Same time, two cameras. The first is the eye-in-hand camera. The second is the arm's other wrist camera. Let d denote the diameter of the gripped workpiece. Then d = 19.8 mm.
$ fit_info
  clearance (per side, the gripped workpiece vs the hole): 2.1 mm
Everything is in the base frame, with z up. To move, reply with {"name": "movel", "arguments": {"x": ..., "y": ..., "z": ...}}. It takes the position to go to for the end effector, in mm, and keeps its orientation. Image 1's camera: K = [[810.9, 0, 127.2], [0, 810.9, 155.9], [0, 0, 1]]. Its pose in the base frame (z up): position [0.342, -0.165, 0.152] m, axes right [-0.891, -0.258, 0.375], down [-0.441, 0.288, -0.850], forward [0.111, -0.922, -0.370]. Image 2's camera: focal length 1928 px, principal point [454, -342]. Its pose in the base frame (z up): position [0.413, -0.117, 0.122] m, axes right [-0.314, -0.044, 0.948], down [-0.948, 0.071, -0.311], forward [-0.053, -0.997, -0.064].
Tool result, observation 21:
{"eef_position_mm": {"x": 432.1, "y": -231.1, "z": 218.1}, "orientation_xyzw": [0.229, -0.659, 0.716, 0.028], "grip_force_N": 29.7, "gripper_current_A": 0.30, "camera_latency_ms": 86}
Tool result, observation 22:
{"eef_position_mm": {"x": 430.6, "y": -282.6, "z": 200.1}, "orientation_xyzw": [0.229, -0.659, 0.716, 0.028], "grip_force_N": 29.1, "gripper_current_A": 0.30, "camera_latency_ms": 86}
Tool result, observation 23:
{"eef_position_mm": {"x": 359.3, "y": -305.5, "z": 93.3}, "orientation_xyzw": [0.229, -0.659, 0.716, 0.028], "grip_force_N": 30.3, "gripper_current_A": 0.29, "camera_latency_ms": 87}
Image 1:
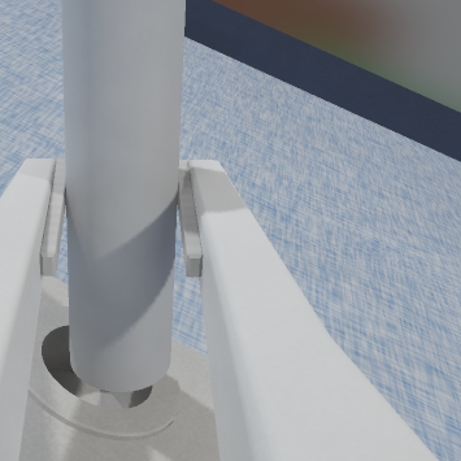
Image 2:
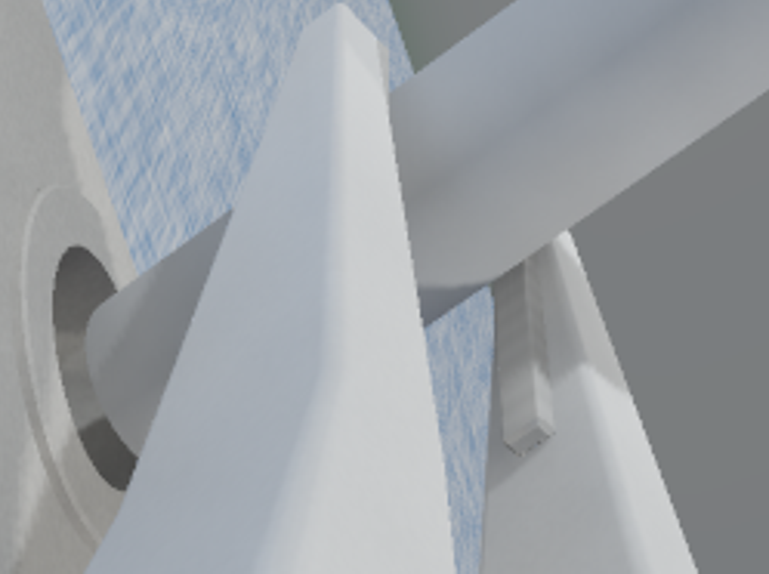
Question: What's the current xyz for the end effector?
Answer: {"x": 359.3, "y": -305.5, "z": 93.3}
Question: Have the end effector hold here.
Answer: {"name": "movel", "arguments": {"x": 359.3, "y": -305.5, "z": 93.3}}
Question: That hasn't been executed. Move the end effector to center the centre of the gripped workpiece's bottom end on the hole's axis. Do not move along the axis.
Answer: {"name": "movel", "arguments": {"x": 362.7, "y": -306.7, "z": 93.3}}
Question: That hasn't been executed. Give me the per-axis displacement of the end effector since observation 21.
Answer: {"x": -72.8, "y": -74.4, "z": -124.8}
